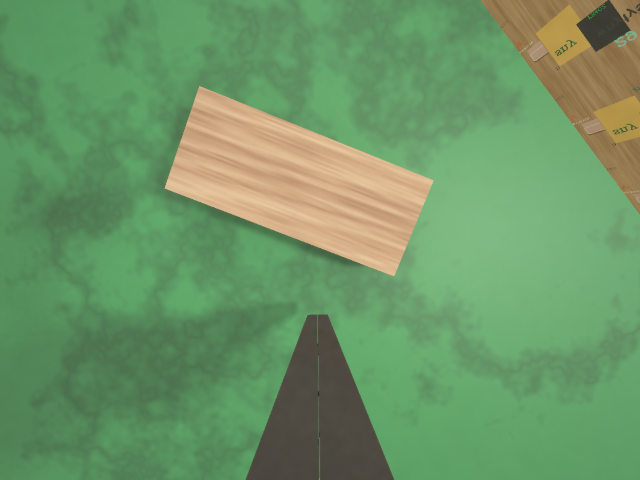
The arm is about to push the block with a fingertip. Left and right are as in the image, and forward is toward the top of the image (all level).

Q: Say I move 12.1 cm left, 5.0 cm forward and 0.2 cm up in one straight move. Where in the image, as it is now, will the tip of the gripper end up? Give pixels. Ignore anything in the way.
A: [111, 239]

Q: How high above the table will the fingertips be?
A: 2.6 cm

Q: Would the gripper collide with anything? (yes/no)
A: no
